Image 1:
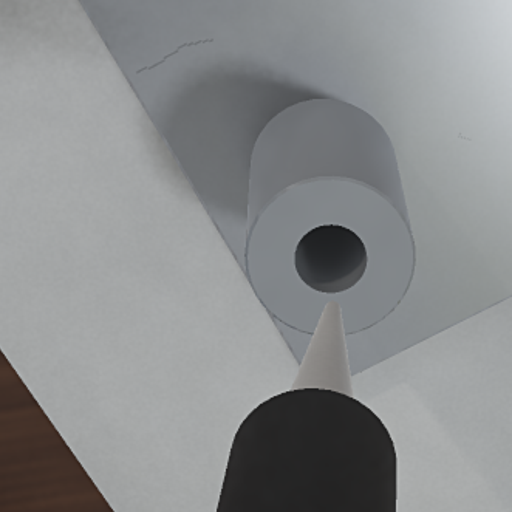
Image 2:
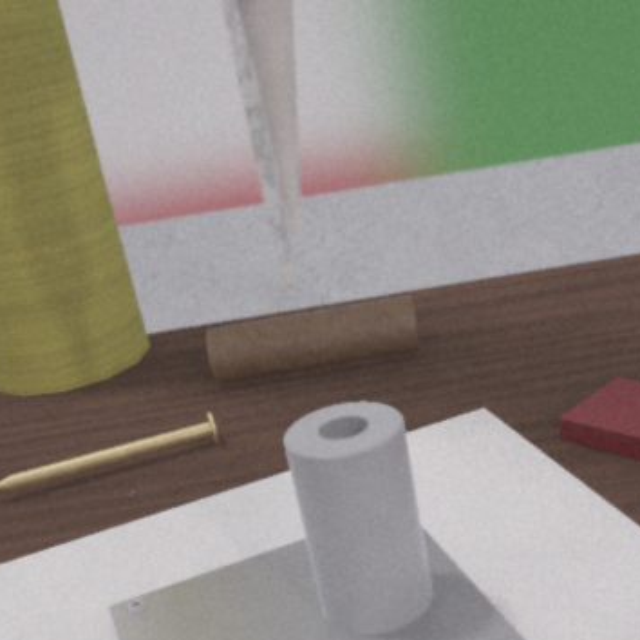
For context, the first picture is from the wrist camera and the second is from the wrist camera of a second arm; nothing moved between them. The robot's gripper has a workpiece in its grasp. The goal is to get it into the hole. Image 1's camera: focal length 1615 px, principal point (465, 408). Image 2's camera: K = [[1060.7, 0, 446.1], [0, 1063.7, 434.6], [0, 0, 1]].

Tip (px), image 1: (332, 308)
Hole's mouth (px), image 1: (330, 259)
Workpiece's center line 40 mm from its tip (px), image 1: (313, 468)
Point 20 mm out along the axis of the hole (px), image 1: (335, 314)
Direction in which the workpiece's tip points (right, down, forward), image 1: [-0.03, -0.41, 0.91]
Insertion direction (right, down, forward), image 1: [-0.10, -0.43, 0.90]
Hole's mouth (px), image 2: (343, 427)
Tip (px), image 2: (296, 235)
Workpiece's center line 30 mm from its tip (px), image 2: (271, 45)
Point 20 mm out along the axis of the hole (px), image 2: (323, 330)
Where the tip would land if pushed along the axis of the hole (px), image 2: (340, 449)
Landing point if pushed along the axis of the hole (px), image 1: (324, 194)
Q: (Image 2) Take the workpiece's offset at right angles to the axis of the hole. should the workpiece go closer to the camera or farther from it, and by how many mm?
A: farther from the camera, 9.1 mm
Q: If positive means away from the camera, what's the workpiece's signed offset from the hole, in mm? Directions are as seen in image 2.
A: -9.1 mm
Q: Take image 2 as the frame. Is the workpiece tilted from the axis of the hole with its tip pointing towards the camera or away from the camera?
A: Away
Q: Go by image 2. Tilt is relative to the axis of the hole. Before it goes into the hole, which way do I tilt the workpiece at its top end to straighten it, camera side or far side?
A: Far side
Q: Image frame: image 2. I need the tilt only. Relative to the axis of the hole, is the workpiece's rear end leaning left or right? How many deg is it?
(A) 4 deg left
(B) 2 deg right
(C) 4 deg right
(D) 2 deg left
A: C
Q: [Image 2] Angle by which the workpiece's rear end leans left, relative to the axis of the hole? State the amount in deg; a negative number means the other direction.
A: -4
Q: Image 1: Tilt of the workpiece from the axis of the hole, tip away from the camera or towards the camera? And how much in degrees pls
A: Away, 1 deg
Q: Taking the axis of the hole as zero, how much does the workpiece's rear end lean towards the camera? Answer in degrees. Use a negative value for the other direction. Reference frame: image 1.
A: 1
